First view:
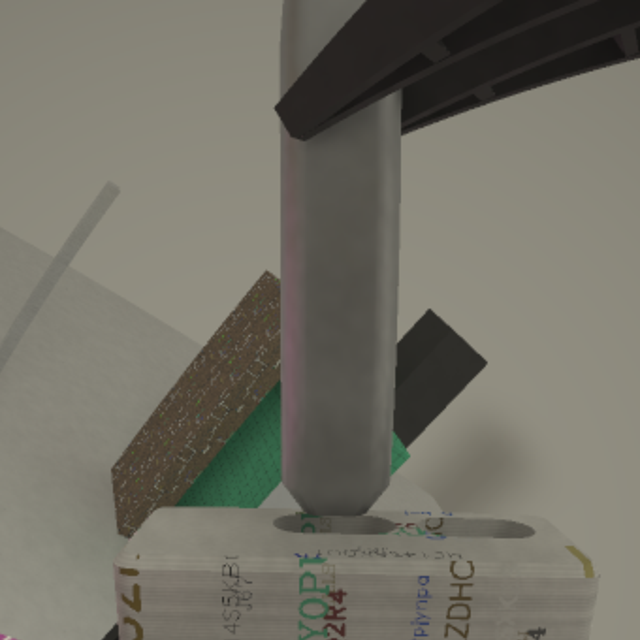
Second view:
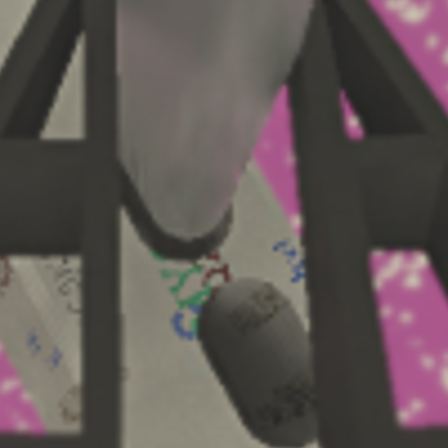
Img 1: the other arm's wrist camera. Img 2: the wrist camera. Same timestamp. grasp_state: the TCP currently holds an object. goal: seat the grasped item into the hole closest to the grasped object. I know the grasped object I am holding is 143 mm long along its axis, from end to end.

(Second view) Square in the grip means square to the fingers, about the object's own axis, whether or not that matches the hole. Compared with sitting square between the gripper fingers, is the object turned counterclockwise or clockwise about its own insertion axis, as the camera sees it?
Counterclockwise
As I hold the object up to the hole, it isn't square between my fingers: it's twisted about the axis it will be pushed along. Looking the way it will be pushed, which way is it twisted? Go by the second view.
Counterclockwise
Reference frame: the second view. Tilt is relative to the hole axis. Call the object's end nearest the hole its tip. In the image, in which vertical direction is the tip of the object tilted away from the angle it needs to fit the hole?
Up
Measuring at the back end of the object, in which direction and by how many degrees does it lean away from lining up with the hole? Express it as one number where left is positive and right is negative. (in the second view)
+7°
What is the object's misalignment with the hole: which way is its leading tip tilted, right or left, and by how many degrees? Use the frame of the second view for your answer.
Right, 7 degrees
